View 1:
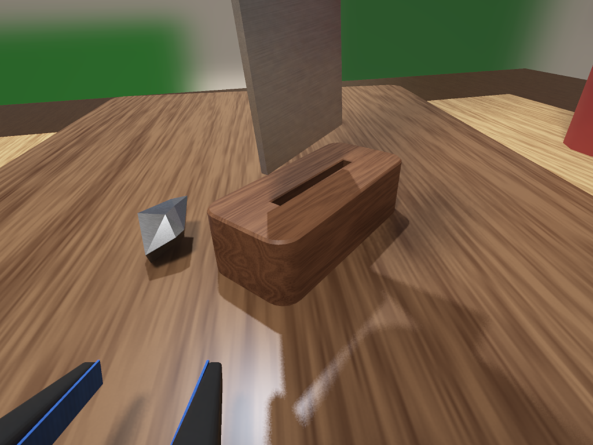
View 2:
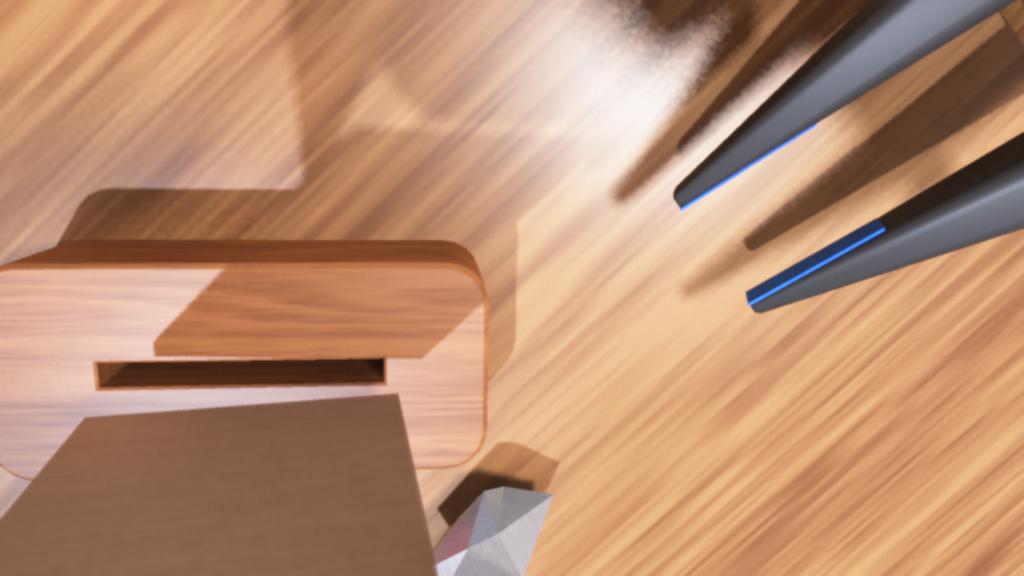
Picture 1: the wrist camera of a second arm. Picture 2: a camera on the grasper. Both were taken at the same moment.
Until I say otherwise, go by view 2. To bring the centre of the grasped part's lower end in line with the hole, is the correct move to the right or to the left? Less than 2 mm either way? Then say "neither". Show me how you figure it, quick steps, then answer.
Leading end at (248,412), hole at (243,373)
Gap along the axis ≈ 18.6 mm
Pushed straight in, it lands at (267,381)
Its miss has a component of 23.0 px to the right
Scale that way ≈ 4.51 px/mm
Offset = 23.0 / 4.51 = 5.1 mm
Answer: Left
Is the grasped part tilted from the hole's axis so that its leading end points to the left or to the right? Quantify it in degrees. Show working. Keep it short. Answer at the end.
Leading end at (248,412)
50 mm back along its center line: (210,542)
If it were straight, that would be at (168,545)
The difference has a component of 40.9 px to the right
At about 7.3 px/mm, that's 40.9 / 7.3 = 5.6 mm
Its tail end leans asin(5.6 / 50) = 6° that way, so its leading end points to the left
Answer: Left, 6°
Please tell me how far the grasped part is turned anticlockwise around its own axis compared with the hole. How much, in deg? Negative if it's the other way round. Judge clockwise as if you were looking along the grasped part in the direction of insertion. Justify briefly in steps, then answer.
Across its leading end, its midline runs from (86,425) to (398,400)
Matched to the hole, that would run from (85,422) to (398,403)
So it's rolled about 1° anticlockwise
Answer: 1
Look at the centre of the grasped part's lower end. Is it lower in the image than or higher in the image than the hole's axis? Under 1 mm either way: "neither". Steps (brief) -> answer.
Leading end at (248,412), hole at (243,373)
Gap along the axis ≈ 18.6 mm
Pushed straight in, it lands at (267,381)
Its miss has a component of 9.3 px toward the bottom of the picture
Scale that way ≈ 4.18 px/mm
Offset = 9.3 / 4.18 = 2.2 mm
Answer: Lower
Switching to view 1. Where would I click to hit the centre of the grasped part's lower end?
(306,146)
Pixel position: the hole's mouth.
(315,179)
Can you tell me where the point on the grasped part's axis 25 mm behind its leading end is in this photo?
(301,93)
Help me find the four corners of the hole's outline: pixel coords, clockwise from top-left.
(270,201), (343,158), (352,161), (280,205)
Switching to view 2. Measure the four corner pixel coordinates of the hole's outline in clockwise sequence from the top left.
(95,363), (384,358), (384,383), (98,388)
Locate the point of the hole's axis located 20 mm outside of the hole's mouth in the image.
(220,405)
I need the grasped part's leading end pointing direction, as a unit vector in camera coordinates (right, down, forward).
[-0.22, -0.20, 0.95]
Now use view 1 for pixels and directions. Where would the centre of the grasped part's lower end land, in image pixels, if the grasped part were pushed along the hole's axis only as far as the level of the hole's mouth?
(306,181)
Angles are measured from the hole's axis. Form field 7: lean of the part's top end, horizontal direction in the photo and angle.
Left, 4°
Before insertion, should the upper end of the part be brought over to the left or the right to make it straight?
right
